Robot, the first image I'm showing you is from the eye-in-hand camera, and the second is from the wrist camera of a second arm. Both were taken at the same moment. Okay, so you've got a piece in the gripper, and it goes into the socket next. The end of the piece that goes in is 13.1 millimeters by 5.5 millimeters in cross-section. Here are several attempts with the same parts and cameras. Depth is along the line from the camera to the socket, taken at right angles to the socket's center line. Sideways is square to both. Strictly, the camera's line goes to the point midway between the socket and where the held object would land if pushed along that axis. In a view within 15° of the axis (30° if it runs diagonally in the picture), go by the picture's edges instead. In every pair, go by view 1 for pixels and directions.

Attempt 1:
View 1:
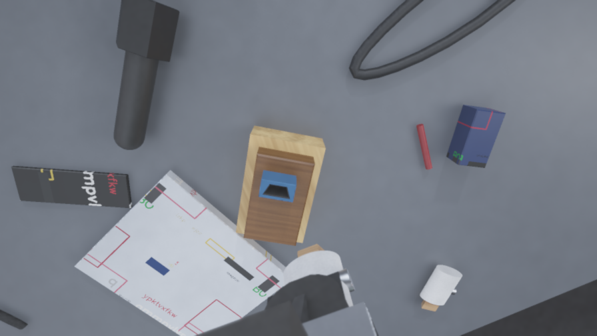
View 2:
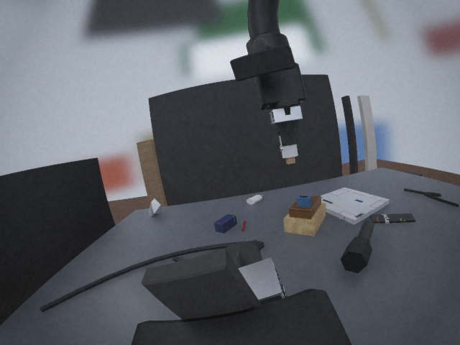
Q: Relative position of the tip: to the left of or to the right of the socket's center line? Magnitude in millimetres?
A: right, 14.9 mm
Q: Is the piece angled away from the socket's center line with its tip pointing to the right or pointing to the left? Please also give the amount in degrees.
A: 0 deg
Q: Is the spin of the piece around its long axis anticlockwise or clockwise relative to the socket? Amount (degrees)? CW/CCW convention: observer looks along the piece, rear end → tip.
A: anticlockwise, 34 deg
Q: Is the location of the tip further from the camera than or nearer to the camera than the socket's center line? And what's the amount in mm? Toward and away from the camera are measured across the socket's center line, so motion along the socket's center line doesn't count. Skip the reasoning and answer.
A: further, 4.1 mm
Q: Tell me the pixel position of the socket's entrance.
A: [277, 191]

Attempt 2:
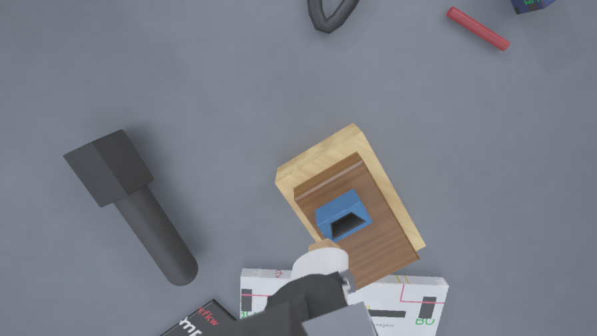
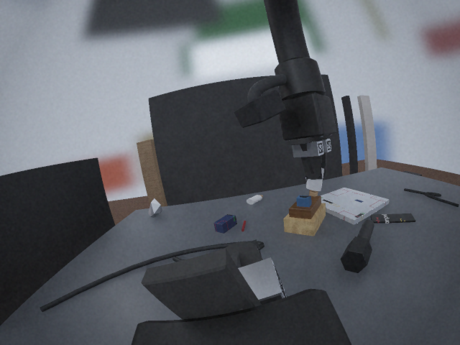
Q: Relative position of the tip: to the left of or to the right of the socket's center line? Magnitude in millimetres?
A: left, 10.8 mm
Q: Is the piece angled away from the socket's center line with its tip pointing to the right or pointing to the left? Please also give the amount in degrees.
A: right, 11 deg
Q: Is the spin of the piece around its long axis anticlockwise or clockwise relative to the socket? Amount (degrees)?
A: clockwise, 1 deg
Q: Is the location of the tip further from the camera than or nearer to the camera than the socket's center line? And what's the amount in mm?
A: further, 6.7 mm
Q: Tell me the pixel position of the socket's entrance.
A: [345, 224]

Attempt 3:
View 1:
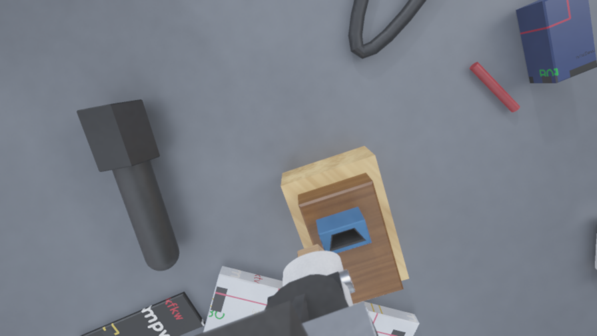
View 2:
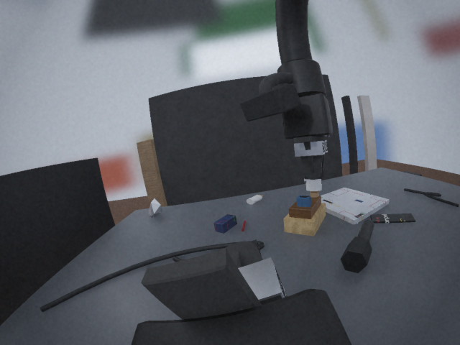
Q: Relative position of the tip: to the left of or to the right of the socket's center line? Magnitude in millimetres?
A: left, 15.0 mm
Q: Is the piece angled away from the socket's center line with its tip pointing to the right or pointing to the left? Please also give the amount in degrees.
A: 0 deg
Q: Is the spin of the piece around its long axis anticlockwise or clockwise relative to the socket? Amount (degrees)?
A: anticlockwise, 2 deg
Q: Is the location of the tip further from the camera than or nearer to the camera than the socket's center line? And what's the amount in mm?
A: further, 2.8 mm
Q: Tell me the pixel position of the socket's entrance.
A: [345, 238]

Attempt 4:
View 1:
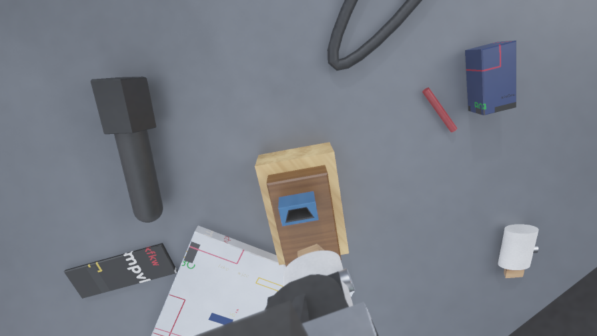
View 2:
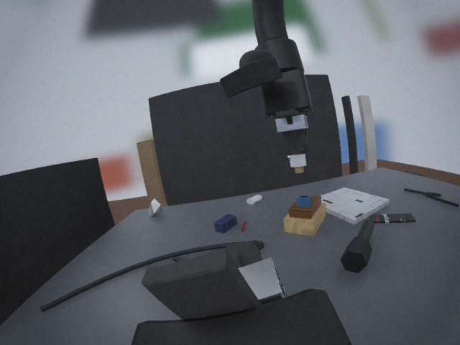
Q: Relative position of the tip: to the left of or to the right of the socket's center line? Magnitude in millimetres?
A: right, 3.6 mm
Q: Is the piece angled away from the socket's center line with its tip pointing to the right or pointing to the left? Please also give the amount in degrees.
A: 0 deg
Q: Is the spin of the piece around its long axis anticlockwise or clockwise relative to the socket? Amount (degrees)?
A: anticlockwise, 12 deg
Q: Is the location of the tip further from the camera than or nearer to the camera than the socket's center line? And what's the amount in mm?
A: nearer, 1.5 mm
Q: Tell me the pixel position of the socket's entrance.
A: [298, 214]

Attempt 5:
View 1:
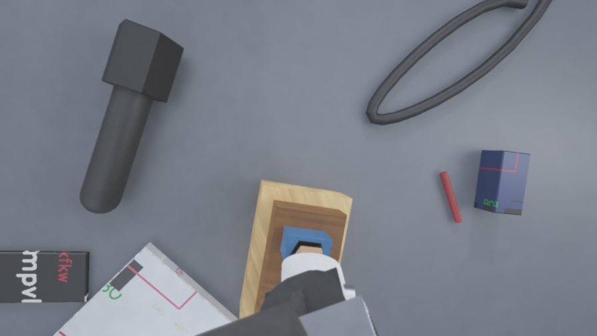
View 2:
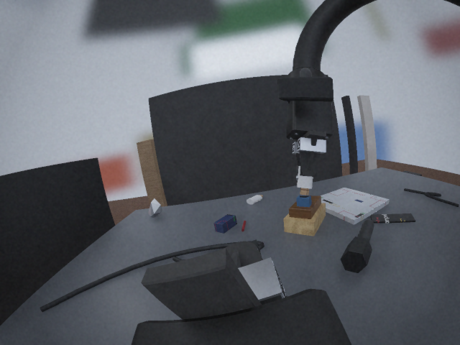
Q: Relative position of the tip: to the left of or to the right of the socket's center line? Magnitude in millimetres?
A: left, 0.1 mm
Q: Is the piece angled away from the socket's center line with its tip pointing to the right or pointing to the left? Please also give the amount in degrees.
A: right, 13 deg
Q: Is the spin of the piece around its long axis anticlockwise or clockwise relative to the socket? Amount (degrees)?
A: anticlockwise, 3 deg
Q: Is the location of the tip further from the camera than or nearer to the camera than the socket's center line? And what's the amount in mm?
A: 0.0 mm
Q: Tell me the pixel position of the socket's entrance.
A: [308, 250]

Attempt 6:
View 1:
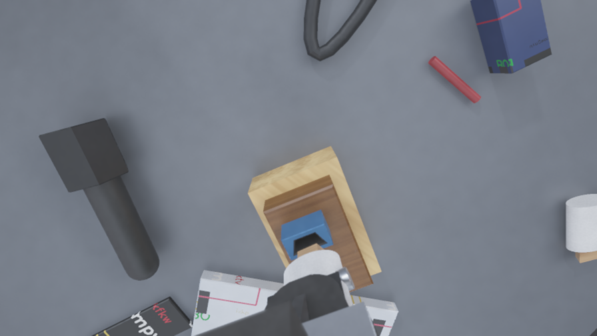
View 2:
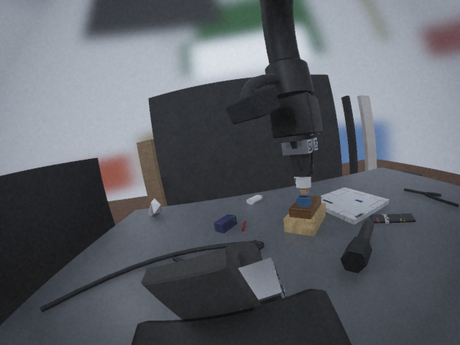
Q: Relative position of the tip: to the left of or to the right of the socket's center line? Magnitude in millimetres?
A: right, 0.5 mm
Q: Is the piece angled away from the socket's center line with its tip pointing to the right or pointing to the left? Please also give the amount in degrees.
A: 0 deg
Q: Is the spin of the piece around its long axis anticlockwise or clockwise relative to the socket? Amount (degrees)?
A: anticlockwise, 3 deg
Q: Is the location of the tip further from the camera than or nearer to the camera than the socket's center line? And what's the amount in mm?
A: further, 1.9 mm
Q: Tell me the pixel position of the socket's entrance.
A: [307, 243]
